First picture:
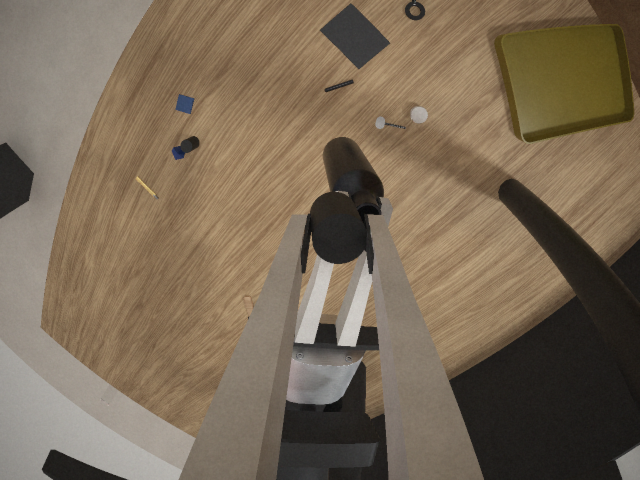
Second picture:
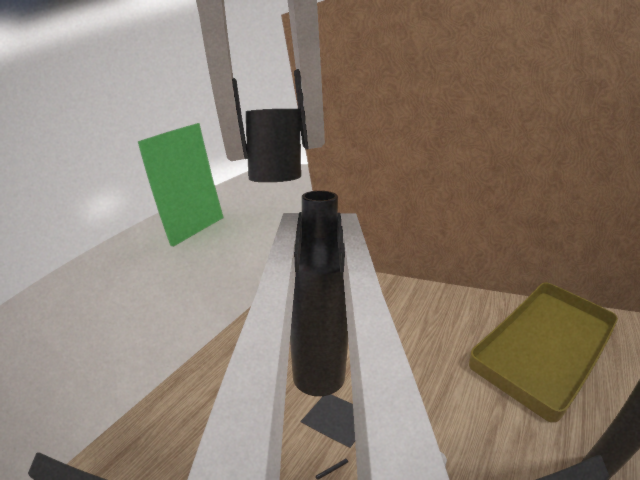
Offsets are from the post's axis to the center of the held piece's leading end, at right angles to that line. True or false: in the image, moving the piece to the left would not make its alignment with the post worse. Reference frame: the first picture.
False
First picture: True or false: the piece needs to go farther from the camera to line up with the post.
True
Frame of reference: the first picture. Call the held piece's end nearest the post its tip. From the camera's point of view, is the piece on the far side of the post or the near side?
The near side
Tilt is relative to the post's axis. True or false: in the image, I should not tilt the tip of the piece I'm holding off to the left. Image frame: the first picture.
True
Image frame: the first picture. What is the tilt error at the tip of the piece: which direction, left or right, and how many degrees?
Left, 2°
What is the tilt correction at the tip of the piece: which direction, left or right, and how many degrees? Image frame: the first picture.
Right, 2°
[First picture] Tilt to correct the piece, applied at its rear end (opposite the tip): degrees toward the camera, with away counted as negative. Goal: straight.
-5°
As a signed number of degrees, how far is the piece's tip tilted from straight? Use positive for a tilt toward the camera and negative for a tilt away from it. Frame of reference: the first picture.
-5°
